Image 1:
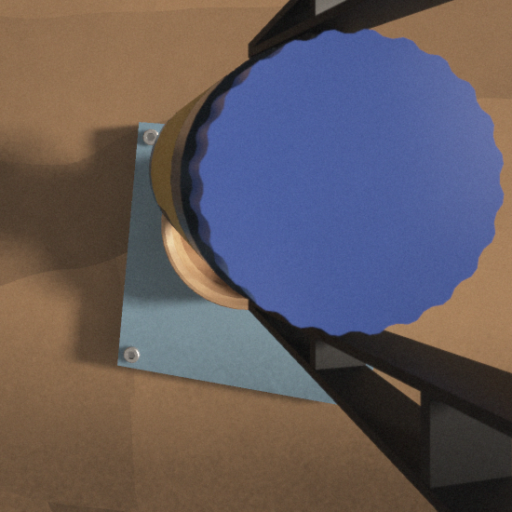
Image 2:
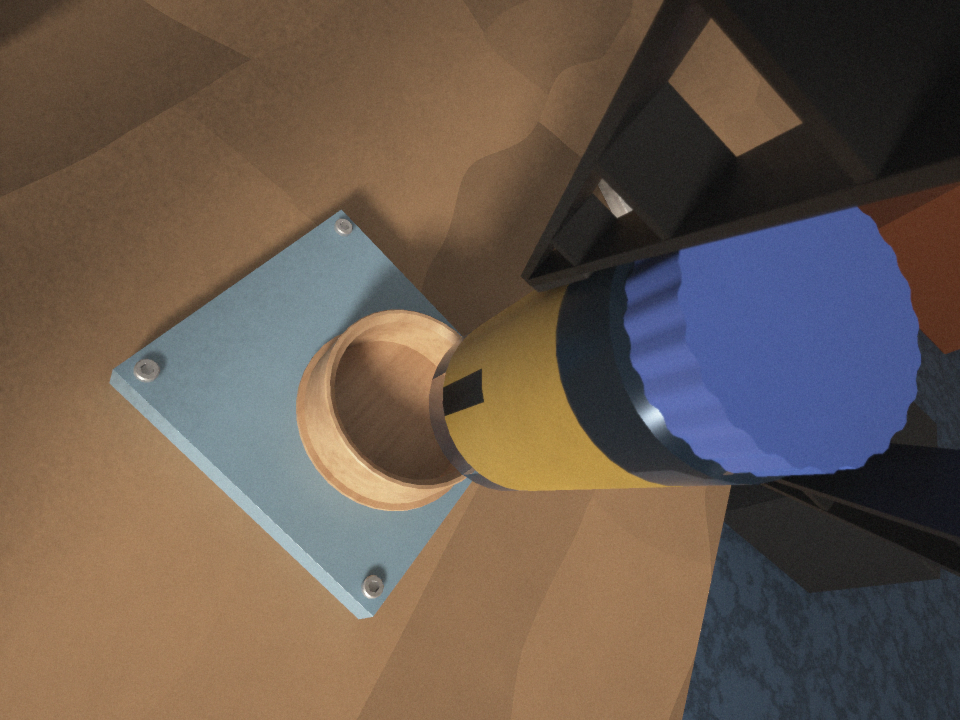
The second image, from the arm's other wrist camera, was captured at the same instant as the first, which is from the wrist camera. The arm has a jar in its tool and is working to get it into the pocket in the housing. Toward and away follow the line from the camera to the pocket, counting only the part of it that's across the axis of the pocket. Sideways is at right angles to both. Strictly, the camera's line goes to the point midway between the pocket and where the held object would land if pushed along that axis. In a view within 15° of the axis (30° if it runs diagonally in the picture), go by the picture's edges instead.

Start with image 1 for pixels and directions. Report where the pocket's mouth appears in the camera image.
(242, 227)
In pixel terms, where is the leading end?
(222, 170)
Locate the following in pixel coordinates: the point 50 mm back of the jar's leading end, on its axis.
(260, 174)
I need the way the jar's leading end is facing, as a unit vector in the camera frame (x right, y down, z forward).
[-0.01, -0.03, 1.00]
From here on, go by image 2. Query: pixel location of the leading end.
(505, 407)
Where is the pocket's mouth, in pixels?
(417, 395)
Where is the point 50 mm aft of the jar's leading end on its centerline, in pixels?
(600, 377)
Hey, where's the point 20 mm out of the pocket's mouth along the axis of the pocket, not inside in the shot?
(450, 370)
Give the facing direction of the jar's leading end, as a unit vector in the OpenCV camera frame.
[-0.37, 0.19, 0.91]
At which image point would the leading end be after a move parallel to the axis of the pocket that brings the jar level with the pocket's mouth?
(473, 425)
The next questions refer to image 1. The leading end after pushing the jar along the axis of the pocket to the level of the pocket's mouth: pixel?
(227, 170)
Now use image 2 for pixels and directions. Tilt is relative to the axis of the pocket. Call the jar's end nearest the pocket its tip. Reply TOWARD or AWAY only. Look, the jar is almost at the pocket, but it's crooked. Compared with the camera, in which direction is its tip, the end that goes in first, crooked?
AWAY
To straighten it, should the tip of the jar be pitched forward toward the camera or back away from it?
The tip should be pitched forward toward the camera.
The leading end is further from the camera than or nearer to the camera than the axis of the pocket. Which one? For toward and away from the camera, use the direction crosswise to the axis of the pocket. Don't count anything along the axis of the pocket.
further
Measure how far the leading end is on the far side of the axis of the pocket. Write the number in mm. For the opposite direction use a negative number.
11.1
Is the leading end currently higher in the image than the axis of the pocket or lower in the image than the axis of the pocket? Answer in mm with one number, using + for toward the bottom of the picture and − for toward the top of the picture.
16.6
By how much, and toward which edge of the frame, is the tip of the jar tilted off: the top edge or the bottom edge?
4° toward the top edge
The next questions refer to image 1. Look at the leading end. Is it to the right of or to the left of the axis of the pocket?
left
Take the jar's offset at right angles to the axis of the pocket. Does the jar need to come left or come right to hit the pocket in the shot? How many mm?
Right, 5.0 mm
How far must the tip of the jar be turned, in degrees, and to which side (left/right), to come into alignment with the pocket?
16 degrees, right
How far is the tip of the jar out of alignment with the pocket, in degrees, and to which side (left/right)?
16 degrees, left
